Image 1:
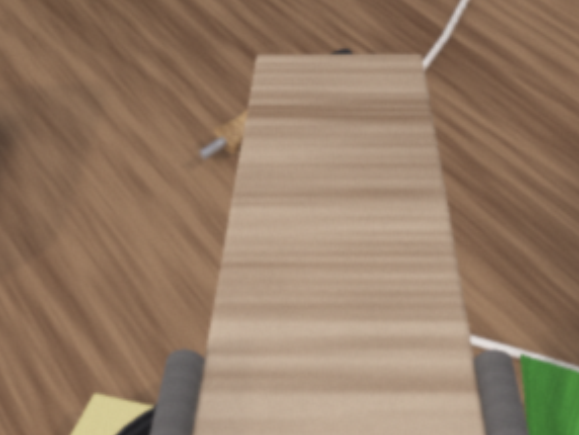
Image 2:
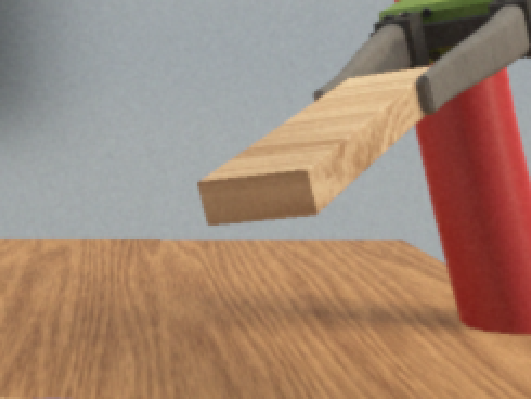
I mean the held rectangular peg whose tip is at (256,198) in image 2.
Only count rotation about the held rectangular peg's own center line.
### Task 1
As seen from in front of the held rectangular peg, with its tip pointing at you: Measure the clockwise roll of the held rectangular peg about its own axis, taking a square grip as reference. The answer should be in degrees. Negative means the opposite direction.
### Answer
0
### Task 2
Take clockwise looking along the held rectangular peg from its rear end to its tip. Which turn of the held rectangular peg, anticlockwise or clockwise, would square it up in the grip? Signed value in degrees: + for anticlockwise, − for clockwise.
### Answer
0
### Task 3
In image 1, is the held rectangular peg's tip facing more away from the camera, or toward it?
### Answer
Away
